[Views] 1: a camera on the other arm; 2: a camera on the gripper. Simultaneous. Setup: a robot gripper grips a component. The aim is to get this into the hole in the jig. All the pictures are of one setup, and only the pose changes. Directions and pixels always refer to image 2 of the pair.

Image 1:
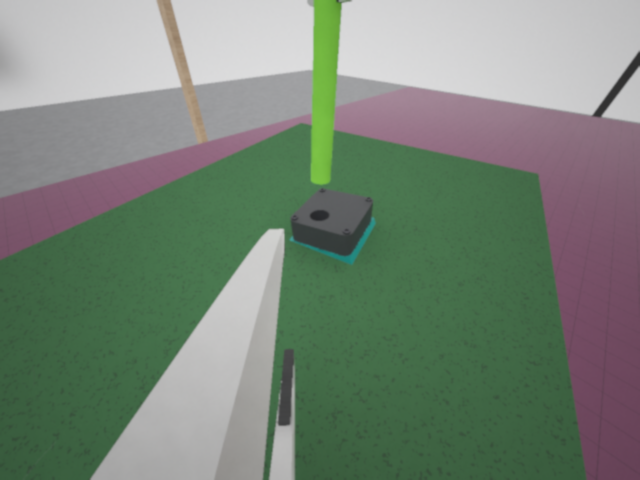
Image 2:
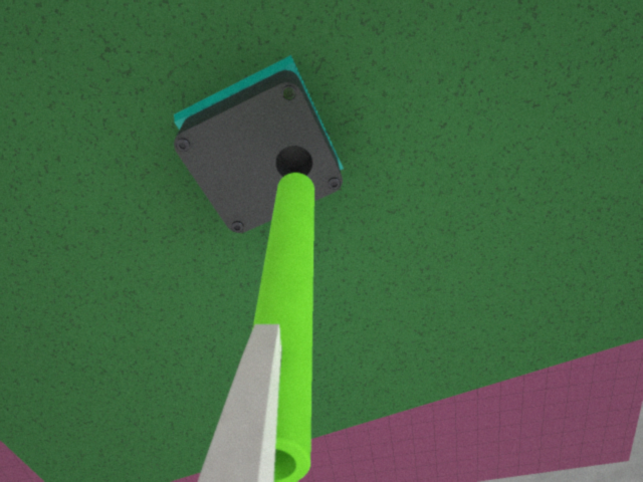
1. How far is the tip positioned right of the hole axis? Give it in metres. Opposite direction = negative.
0.000
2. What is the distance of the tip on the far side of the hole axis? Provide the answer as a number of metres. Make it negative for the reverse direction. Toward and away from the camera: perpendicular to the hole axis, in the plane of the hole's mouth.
-0.004
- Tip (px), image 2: (295, 190)
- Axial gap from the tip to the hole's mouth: 0.039 m

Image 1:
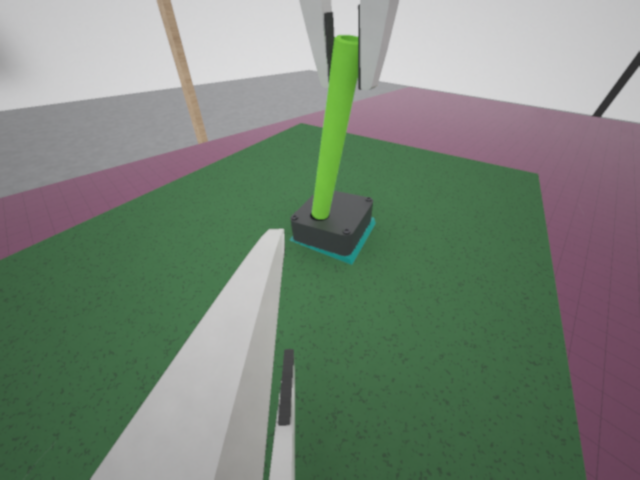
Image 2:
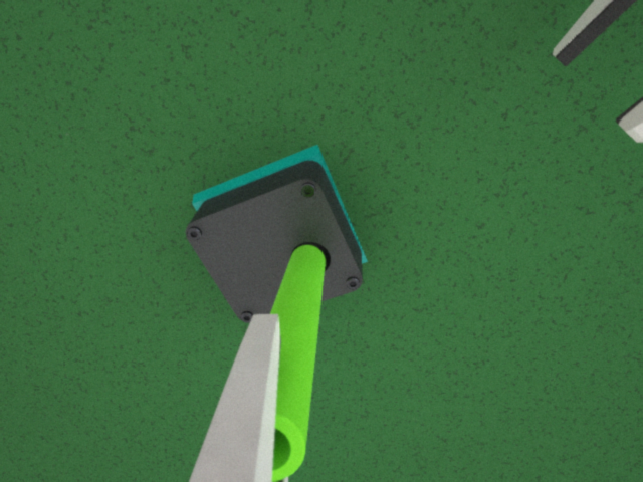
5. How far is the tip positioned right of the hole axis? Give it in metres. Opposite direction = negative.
-0.001
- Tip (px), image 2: (307, 261)
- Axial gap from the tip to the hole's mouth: 0.002 m

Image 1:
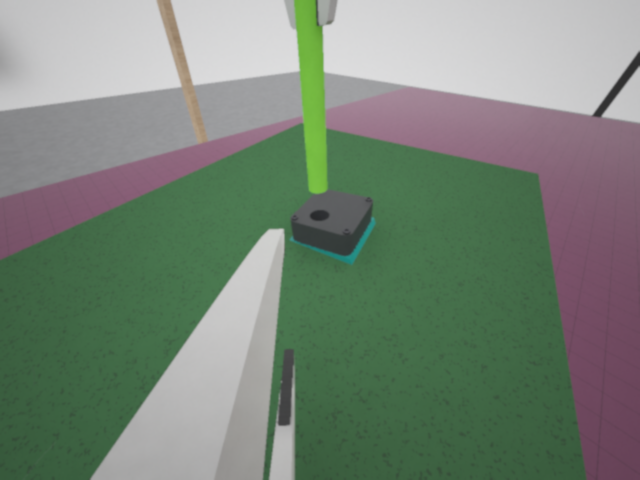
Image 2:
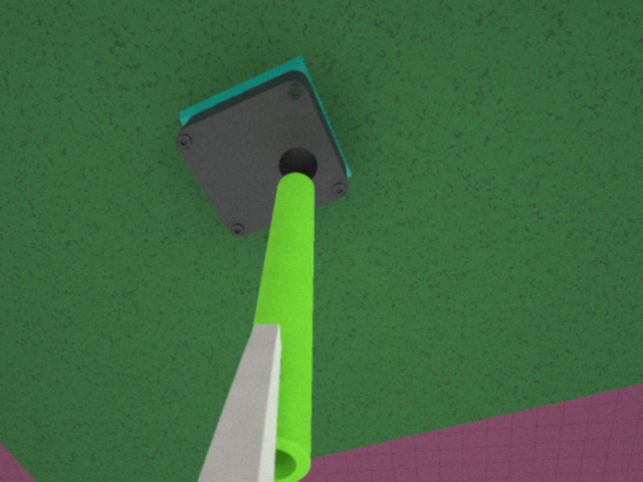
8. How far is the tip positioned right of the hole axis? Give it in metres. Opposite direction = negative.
0.000
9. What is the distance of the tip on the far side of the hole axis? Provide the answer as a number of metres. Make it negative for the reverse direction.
0.000
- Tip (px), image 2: (295, 190)
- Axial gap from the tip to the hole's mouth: 0.029 m

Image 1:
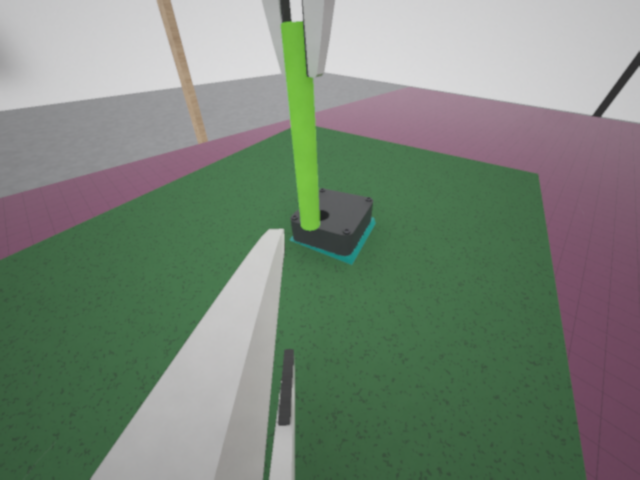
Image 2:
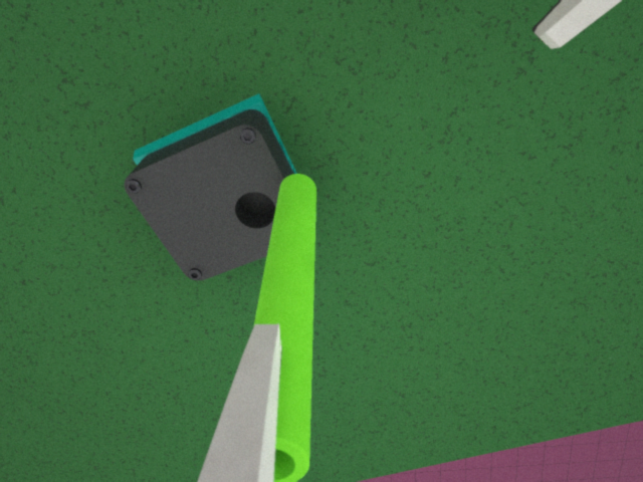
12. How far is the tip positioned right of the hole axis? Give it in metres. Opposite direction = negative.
+0.018
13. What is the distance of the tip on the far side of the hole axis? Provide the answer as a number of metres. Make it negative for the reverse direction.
-0.017
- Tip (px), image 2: (298, 190)
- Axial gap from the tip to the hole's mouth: 0.006 m
